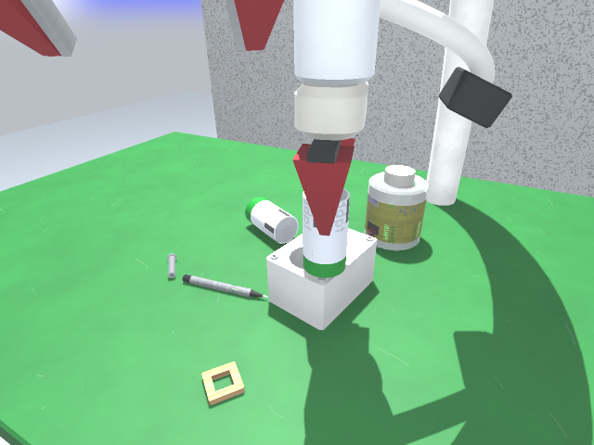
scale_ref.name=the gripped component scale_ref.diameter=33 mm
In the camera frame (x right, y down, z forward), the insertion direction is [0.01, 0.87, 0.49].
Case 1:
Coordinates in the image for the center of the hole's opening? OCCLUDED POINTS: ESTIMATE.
[310, 257]

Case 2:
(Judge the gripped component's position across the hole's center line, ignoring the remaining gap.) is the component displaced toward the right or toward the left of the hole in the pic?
toward the right

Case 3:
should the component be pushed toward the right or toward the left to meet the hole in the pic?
toward the left

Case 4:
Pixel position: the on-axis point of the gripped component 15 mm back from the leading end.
[324, 248]

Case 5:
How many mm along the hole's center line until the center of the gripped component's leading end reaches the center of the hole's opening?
4.3 mm

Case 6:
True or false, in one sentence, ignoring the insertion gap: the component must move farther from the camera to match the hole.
True, it must move farther from the camera.

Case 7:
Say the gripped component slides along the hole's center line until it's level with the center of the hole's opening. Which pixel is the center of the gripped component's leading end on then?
[324, 269]

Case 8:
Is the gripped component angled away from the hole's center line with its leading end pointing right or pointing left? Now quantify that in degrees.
0 deg

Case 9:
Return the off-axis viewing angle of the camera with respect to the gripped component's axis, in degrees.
54

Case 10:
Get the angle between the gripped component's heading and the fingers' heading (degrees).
0

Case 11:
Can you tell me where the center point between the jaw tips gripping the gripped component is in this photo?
[328, 219]

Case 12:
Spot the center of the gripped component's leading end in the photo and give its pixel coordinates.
[324, 265]

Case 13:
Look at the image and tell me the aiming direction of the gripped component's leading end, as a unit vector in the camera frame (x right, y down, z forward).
[0.01, 0.87, 0.49]
